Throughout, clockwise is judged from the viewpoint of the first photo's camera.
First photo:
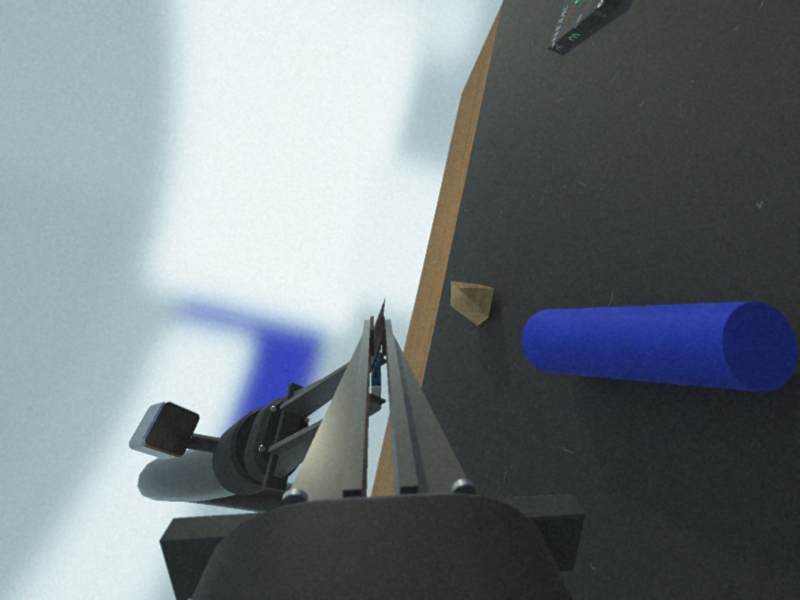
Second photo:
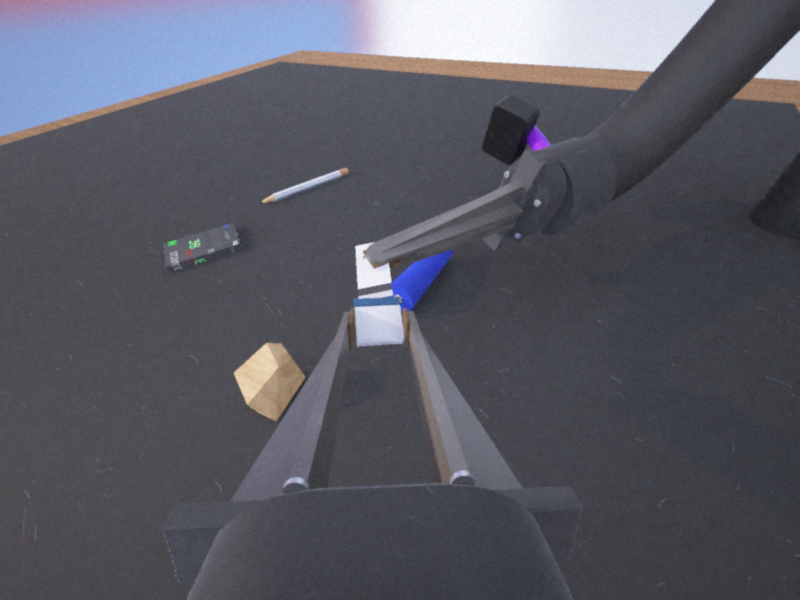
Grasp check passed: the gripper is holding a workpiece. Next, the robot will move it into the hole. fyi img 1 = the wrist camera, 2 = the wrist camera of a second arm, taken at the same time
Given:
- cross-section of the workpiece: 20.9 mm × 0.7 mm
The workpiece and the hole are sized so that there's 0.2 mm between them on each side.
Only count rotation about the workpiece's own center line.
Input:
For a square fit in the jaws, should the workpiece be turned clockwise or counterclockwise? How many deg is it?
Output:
Counterclockwise, 16 deg
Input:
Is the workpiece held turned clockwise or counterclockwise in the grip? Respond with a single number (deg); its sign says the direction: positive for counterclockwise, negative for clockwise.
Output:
-16
